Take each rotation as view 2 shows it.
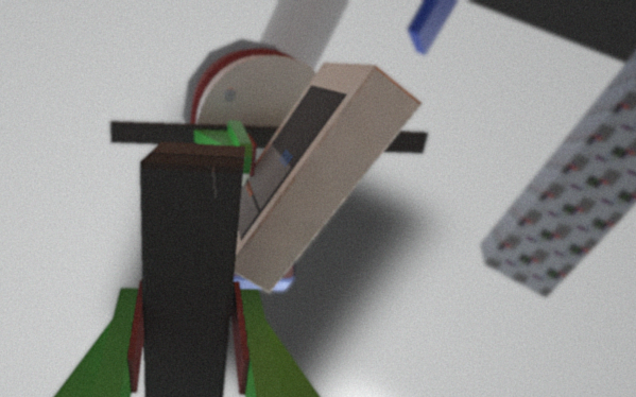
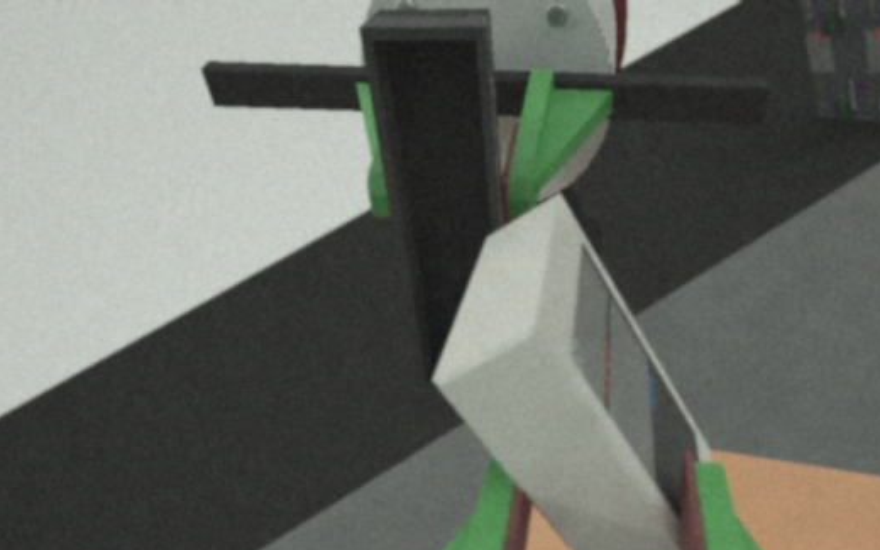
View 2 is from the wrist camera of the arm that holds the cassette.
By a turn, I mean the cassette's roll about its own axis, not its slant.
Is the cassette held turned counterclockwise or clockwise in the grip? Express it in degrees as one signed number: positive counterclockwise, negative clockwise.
30

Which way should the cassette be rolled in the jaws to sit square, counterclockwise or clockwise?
Clockwise
